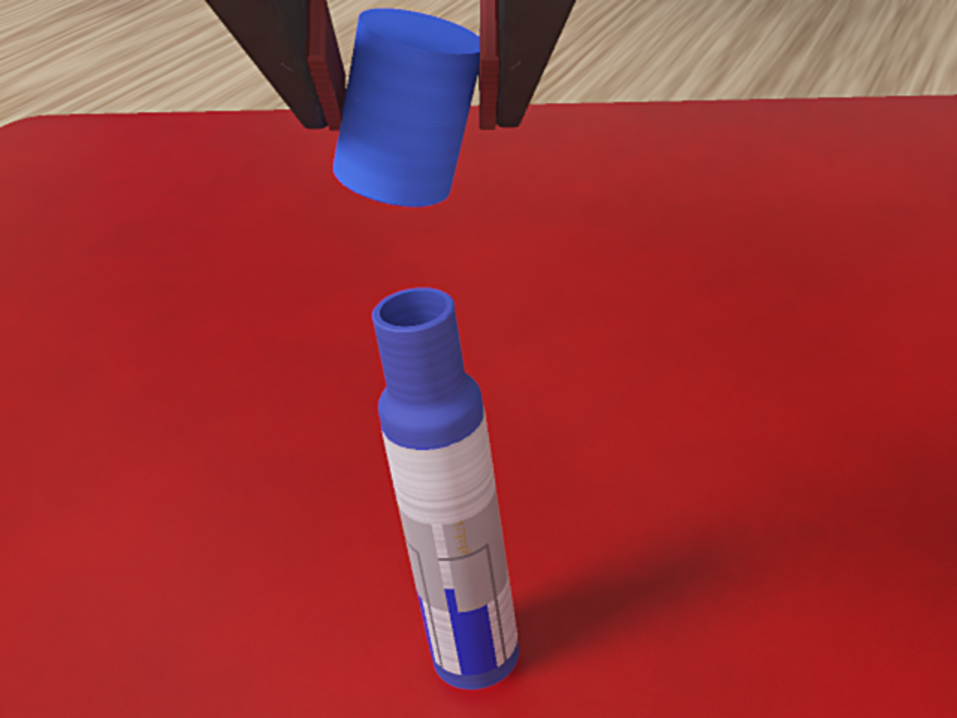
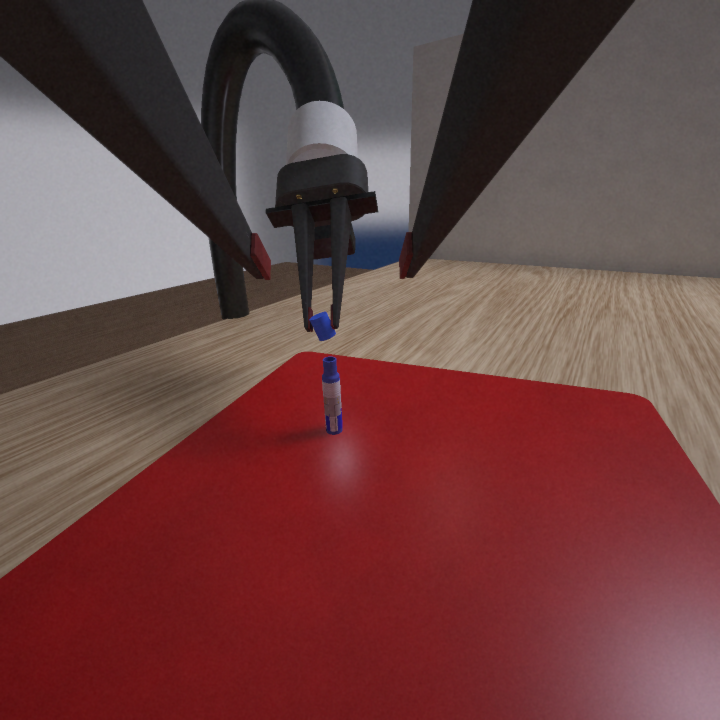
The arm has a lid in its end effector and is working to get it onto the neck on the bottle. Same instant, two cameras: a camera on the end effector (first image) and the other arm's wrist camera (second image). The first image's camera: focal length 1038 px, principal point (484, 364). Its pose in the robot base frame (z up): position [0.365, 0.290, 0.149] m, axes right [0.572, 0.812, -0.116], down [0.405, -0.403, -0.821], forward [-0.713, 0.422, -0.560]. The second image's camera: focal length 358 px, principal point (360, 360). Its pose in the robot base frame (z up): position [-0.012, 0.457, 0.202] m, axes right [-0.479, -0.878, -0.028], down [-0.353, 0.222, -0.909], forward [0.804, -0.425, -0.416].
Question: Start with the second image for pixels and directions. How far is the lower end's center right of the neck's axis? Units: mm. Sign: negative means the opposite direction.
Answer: -0.2
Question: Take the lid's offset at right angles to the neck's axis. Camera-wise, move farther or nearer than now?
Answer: Nearer
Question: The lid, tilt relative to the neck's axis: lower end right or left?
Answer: right
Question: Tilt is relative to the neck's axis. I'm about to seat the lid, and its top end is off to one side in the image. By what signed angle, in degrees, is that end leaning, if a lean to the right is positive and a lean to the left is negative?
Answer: -19.9°
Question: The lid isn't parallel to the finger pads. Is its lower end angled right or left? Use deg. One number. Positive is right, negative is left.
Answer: +13.5
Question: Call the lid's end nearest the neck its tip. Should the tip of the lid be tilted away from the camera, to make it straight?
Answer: Yes
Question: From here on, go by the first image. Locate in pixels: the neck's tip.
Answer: (413, 308)
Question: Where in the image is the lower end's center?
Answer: (391, 180)
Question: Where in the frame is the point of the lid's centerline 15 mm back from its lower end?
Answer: (414, 69)
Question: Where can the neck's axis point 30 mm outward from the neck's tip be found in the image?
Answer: (376, 105)
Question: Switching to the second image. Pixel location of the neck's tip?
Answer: (329, 359)
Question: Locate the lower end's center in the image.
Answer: (327, 336)
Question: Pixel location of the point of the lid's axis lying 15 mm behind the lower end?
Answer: (320, 321)
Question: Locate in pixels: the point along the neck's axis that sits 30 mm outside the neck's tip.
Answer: (327, 326)
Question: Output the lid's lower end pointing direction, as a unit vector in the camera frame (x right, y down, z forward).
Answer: [0.37, 0.85, 0.37]
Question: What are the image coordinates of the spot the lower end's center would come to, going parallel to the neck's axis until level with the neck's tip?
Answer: (329, 358)
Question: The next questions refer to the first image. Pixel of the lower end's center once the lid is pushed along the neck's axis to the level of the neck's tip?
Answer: (415, 312)
